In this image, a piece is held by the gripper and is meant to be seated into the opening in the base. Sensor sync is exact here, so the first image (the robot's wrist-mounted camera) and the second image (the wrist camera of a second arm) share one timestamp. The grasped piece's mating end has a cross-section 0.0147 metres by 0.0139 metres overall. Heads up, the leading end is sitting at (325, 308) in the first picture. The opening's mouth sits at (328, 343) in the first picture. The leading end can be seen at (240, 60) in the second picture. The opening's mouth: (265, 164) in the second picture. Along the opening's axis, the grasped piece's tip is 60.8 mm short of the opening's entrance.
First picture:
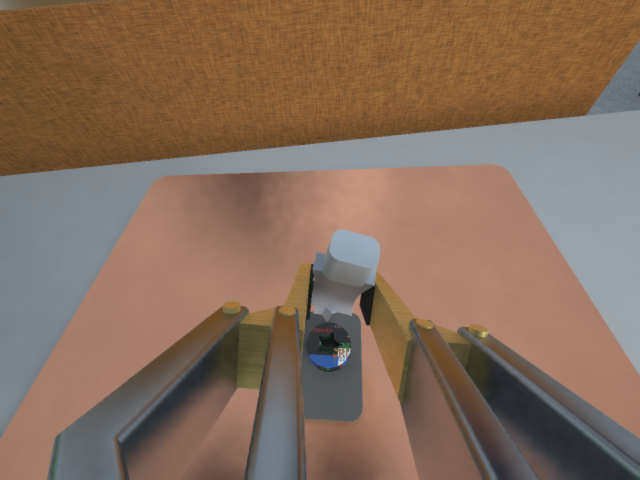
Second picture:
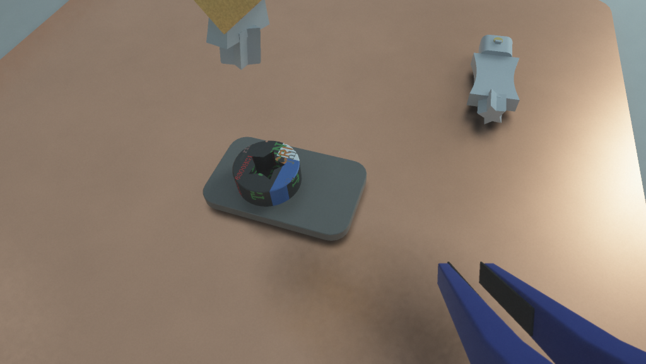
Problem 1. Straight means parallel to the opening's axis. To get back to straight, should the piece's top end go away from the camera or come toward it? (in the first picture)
Away
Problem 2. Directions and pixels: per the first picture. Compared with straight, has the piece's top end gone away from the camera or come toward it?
Toward
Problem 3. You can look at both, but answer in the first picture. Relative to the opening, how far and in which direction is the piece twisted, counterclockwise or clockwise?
It's twisted 8° clockwise.
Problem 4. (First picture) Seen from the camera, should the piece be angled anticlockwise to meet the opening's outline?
Yes
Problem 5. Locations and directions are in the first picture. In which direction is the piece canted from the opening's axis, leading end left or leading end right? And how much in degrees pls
Left, 12°
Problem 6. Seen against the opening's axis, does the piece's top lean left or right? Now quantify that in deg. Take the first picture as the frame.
Right, 12°
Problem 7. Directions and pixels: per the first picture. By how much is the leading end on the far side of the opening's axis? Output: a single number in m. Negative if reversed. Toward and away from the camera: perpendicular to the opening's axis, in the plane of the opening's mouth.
-0.0001
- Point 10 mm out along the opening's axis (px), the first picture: (328, 339)
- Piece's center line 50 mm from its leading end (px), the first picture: (346, 266)
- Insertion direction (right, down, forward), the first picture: [0.06, 0.62, 0.78]
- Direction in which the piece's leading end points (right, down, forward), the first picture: [-0.16, 0.55, 0.82]
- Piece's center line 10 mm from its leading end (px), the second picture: (239, 34)
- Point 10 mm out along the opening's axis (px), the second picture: (262, 151)
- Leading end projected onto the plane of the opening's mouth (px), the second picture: (266, 164)
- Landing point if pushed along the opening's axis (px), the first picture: (328, 344)
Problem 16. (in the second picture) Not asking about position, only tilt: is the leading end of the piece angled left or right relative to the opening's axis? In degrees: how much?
Left, 10°
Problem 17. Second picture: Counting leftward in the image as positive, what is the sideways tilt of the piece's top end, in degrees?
-10°
